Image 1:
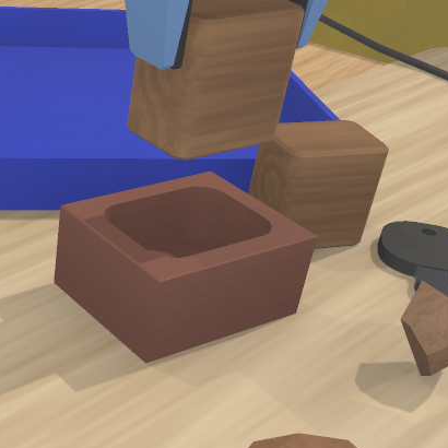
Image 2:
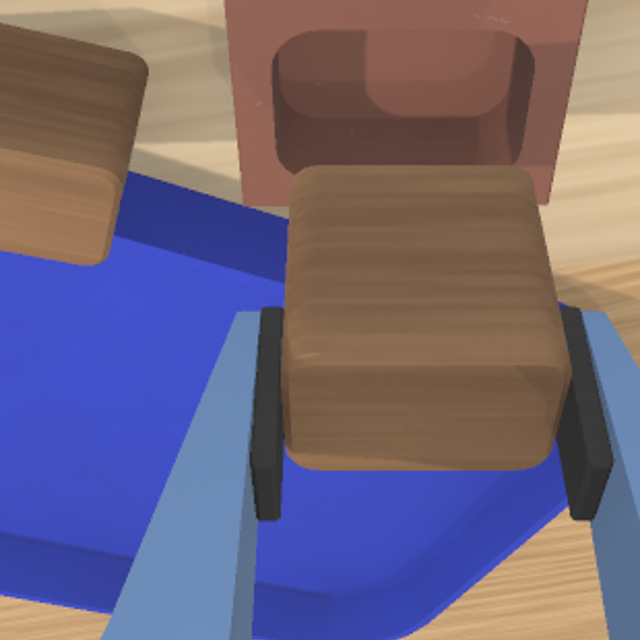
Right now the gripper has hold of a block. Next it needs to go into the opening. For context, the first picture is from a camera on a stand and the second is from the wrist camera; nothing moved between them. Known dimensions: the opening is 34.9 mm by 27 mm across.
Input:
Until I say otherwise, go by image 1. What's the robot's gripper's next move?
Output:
It's lined up and straight, so guide it straight in.
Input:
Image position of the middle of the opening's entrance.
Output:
(188, 219)
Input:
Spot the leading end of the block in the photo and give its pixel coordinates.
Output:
(200, 134)
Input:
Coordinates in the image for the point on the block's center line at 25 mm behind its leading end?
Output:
(222, 16)
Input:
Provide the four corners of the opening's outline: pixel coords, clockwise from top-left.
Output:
(92, 209), (208, 182), (284, 229), (164, 263)
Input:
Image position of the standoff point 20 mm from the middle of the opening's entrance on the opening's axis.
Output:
(203, 137)
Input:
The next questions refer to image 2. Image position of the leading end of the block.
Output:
(408, 222)
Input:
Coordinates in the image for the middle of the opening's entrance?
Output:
(400, 111)
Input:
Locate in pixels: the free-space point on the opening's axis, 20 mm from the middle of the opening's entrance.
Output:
(408, 215)
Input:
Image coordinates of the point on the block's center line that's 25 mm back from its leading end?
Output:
(420, 395)
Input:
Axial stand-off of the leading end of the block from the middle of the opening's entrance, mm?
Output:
20.2 mm
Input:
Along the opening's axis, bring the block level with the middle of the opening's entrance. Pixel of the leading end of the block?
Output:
(400, 116)
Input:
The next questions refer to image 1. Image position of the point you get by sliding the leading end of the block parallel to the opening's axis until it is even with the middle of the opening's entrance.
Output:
(185, 218)
